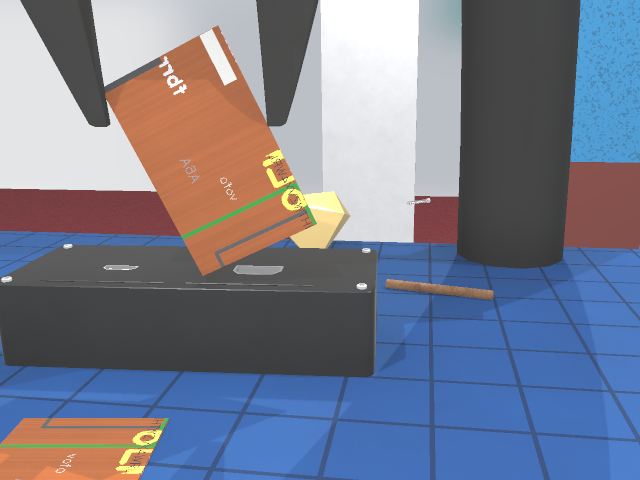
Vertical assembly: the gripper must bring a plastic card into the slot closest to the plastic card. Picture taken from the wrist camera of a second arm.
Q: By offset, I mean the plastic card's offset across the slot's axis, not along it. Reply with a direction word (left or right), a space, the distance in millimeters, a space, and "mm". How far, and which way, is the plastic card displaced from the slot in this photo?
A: right 5 mm
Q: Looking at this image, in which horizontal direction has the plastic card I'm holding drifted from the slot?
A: To the right.
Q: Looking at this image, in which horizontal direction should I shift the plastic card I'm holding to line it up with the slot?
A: To the left.
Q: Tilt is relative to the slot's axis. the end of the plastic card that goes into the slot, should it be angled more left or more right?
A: left
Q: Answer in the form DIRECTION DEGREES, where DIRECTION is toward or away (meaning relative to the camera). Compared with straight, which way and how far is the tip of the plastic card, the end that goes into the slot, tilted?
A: toward 5.8
